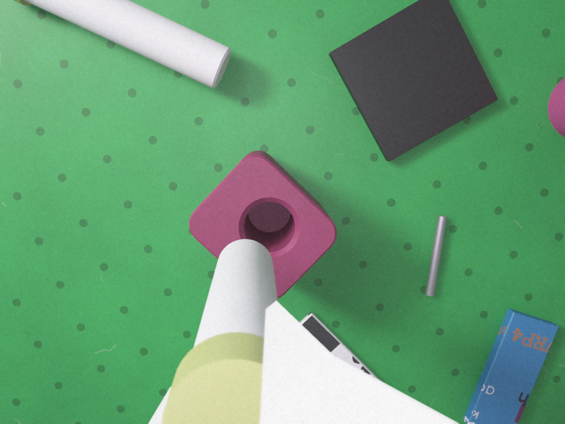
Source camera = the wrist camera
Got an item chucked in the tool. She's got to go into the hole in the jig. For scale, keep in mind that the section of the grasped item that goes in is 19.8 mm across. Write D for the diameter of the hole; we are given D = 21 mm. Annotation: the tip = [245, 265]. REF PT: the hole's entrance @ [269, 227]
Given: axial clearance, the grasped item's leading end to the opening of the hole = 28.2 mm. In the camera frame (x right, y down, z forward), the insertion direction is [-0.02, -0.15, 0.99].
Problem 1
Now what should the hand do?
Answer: Shift the item 0.0086 m right and 0.0085 m up in the image. Then push it straight in.
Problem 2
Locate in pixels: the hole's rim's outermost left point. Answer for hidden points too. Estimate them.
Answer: [243, 228]
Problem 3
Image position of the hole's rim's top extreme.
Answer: [269, 202]
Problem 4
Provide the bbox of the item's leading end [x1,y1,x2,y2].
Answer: [220, 241, 270, 289]
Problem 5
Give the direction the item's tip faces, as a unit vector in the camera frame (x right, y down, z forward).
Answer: [-0.04, -0.16, 0.99]
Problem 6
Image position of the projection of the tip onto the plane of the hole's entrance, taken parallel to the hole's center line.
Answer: [248, 248]
